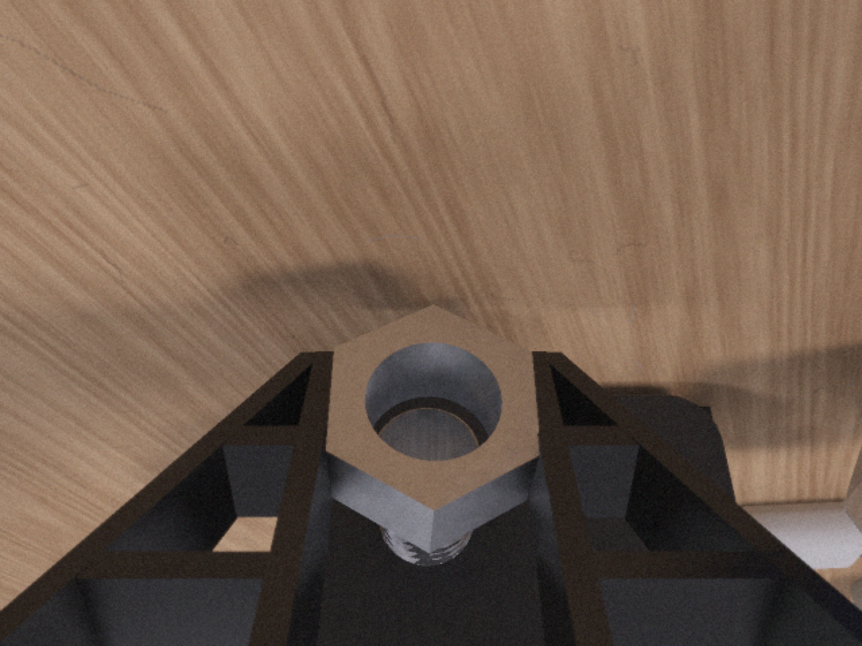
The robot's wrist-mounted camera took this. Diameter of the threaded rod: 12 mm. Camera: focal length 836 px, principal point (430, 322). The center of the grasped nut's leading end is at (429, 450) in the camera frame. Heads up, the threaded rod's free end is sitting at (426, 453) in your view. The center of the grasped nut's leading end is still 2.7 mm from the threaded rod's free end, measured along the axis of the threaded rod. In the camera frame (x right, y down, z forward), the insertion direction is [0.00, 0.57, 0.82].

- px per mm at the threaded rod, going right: 9.4
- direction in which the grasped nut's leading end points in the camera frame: [-0.04, 0.59, 0.81]
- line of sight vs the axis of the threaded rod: 26 degrees
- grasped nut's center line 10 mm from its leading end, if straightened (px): (429, 402)
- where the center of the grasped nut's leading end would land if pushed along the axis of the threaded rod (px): (429, 461)
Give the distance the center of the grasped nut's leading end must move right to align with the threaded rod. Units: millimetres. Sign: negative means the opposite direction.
0
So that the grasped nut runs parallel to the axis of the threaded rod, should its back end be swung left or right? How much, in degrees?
left, 2 degrees
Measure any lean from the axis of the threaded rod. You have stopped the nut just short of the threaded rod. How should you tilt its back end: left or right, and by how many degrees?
Left, 2°
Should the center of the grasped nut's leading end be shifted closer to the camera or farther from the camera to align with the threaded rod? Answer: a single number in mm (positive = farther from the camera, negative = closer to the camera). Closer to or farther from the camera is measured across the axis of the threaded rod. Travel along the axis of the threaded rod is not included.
+1
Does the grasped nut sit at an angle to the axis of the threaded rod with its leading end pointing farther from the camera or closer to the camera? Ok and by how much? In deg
closer, 2 degrees
